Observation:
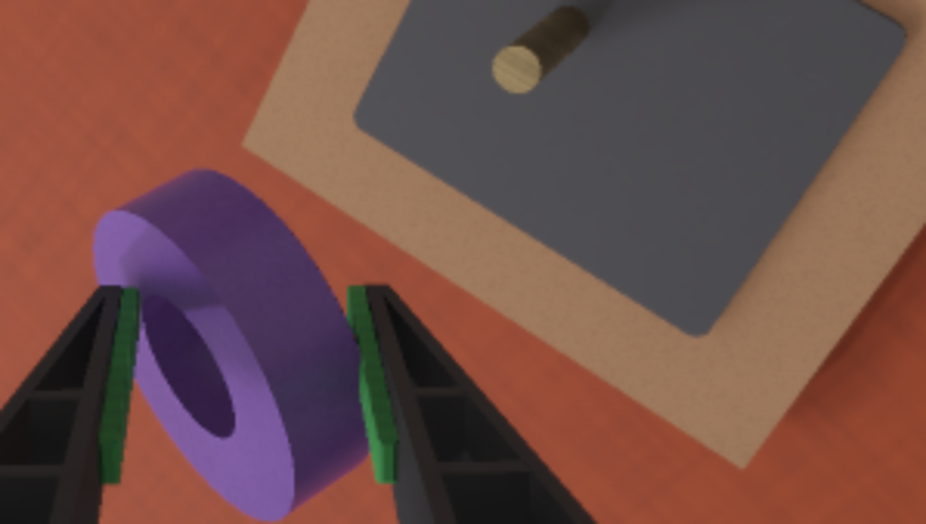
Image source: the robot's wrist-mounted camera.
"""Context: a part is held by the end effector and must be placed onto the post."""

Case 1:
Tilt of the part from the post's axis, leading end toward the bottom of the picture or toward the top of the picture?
up
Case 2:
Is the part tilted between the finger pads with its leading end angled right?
yes
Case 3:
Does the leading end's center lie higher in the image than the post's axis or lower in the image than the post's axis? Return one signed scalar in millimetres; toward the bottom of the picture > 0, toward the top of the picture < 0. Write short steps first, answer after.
Leading end at (266, 318), post at (516, 69)
Gap along the axis ≈ 80.1 mm
Pushed straight on, it lands at (477, 131)
Its miss has a component of 66.3 px toward the bottom of the picture
Scale that way ≈ 6.01 px/mm
Offset = 66.3 / 6.01 = 11.0 mm
=> +11.0
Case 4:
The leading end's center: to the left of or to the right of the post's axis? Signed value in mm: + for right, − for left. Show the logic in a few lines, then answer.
Leading end at (266, 318), post at (516, 69)
Gap along the axis ≈ 80.1 mm
Pushed straight on, it lands at (477, 131)
Its miss has a component of 36.8 px left
Scale that way ≈ 6.11 px/mm
Offset = 36.8 / 6.11 = 6.0 mm
=> -6.0
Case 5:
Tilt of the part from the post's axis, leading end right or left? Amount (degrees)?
right, 29°
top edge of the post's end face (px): (517, 45)
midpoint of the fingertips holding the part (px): (243, 303)
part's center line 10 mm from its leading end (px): (194, 362)
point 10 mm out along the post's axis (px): (498, 84)
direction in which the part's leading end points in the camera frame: [0.80, -0.40, 0.45]
